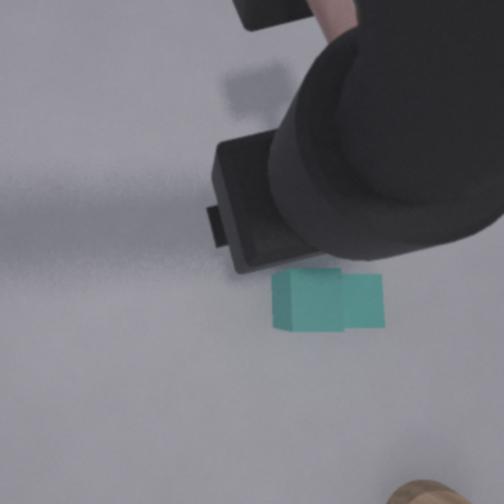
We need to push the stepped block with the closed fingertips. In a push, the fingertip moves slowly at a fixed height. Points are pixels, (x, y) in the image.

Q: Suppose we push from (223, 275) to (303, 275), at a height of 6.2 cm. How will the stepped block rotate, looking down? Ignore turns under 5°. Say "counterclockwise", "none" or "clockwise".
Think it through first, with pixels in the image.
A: In the image, it goes mostly right.
The center of mass is at (314, 300). Projected to the push's height, it's at (328, 299).
The push's line passes above the center of mass.
Pushing right, above the center of mass, turns it clockwise.
Answer: clockwise
